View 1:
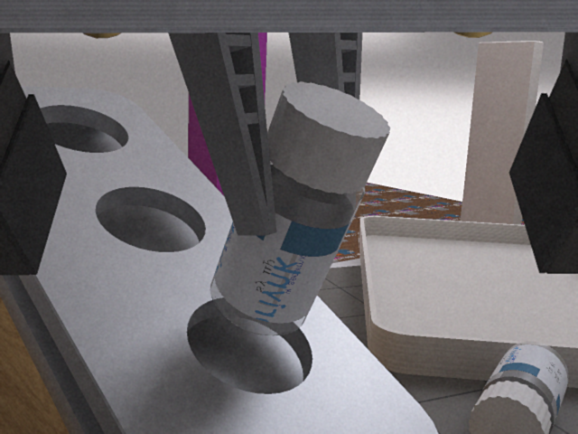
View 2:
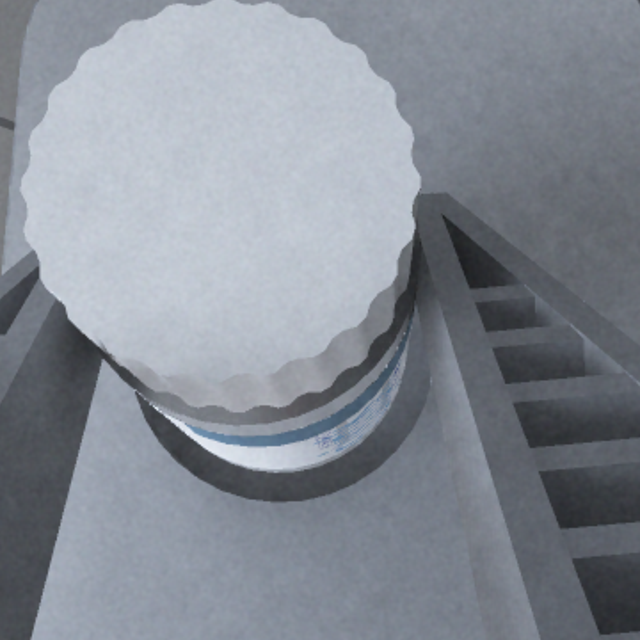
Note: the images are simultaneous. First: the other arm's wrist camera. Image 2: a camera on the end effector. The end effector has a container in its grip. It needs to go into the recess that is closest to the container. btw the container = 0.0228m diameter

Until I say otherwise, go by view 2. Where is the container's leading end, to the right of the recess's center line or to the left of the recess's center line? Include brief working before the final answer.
Leading end at [281, 350], recess at [281, 348]
Gap along the axis ≈ 9.9 mm
Pushed straight in, it lands at [288, 368]
Its miss has a component of 7.0 px to the right
Scale that way ≈ 9.94 px/mm
Offset = 7.0 / 9.94 = 0.7 mm
Answer: Right
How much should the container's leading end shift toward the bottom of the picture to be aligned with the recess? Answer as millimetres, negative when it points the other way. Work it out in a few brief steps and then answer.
Leading end at [281, 350], recess at [281, 348]
Gap along the axis ≈ 9.9 mm
Pushed straight in, it lands at [288, 368]
Its miss has a component of 20.6 px toward the bottom of the picture
Scale that way ≈ 9.81 px/mm
Offset = 20.6 / 9.81 = 2.1 mm
Answer: -2.1
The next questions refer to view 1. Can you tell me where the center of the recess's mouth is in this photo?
[251, 341]
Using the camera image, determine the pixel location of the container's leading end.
[256, 305]
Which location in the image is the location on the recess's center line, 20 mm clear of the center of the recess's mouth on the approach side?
[278, 276]
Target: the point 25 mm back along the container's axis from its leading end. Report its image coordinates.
[292, 216]
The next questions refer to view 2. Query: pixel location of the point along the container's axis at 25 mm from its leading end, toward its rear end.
[258, 289]
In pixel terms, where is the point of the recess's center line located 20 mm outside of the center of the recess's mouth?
[265, 305]
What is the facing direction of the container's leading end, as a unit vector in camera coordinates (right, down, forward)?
[0.04, 0.20, 0.98]
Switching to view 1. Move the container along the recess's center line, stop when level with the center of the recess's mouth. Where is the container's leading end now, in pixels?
[243, 336]
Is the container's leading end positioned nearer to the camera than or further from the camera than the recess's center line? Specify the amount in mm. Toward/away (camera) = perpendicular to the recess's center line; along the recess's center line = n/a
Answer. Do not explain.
Further, 0.7 mm
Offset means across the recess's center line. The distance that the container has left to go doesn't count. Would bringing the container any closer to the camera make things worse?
No
